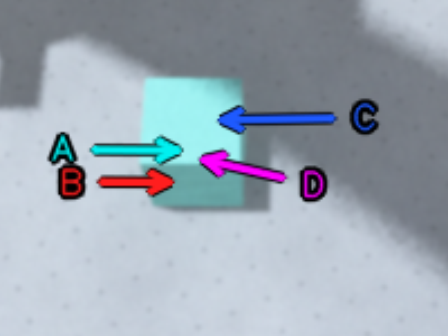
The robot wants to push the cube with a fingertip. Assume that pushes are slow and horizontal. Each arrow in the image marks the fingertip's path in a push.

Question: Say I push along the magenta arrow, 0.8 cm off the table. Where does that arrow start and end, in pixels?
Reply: From (281, 177) to (204, 159)

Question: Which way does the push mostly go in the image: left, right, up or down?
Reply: left

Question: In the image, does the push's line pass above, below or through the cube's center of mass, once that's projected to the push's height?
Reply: Through it

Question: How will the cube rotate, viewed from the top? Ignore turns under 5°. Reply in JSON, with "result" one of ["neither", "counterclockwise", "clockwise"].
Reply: {"result": "neither"}
